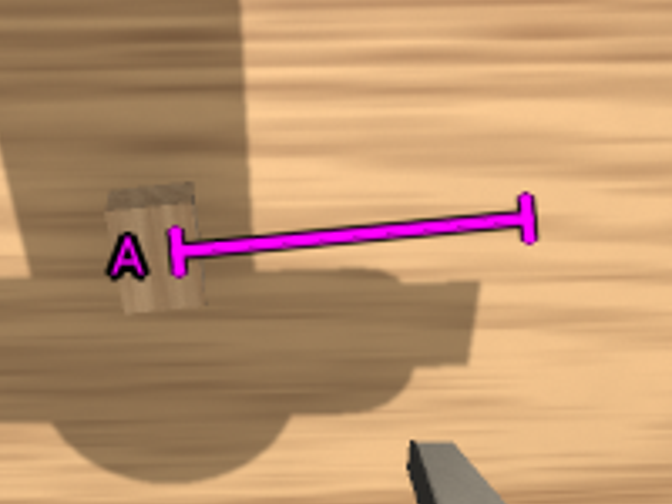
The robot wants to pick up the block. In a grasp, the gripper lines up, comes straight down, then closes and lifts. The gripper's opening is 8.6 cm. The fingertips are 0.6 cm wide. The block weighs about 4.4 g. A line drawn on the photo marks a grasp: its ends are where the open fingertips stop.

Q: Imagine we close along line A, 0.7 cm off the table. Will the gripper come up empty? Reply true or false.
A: true
